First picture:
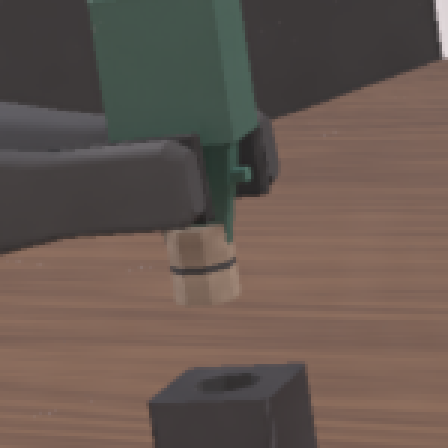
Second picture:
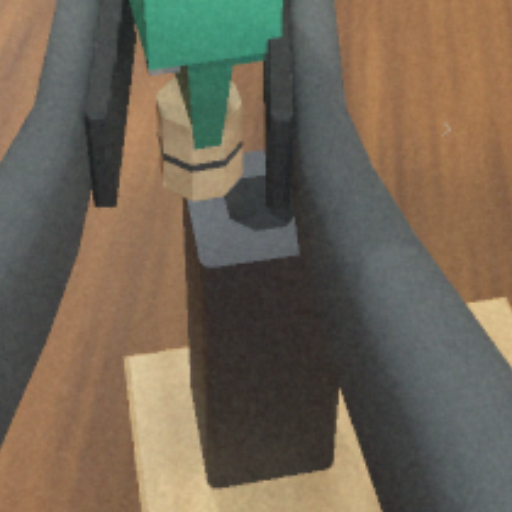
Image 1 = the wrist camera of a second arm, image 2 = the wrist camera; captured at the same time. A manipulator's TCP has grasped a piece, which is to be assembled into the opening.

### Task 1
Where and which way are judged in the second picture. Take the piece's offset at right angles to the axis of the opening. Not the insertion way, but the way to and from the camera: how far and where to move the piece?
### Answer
4.4 mm farther from the camera
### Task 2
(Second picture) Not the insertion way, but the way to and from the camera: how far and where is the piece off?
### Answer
4.4 mm too close to the camera
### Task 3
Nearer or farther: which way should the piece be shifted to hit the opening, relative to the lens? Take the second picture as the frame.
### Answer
Farther
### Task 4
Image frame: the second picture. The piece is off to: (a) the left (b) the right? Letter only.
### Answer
a
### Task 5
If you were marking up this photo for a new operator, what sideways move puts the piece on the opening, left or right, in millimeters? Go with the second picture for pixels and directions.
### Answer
Right, 5.8 mm
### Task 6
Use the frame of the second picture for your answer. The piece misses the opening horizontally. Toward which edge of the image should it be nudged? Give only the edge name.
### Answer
right
